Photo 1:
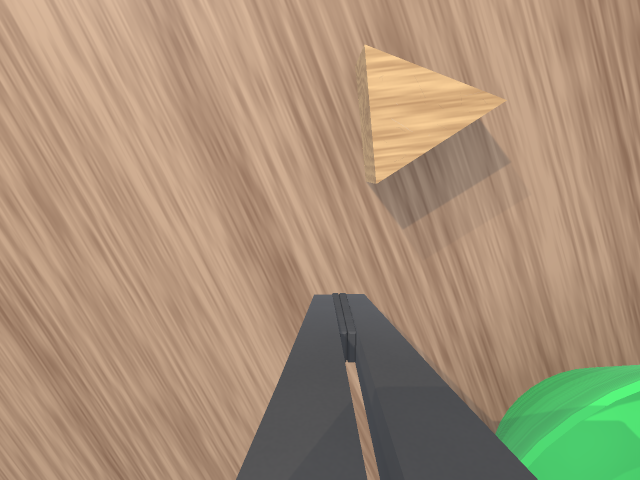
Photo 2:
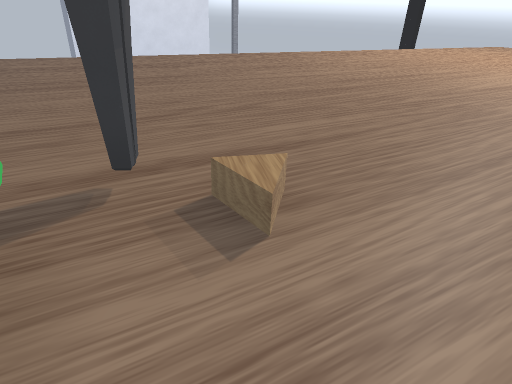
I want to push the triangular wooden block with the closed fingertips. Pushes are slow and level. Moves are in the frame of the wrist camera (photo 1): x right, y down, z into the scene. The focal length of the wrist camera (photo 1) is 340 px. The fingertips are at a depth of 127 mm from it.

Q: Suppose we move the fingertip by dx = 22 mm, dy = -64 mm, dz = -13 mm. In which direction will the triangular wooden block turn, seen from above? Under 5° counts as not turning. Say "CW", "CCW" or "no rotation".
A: CW
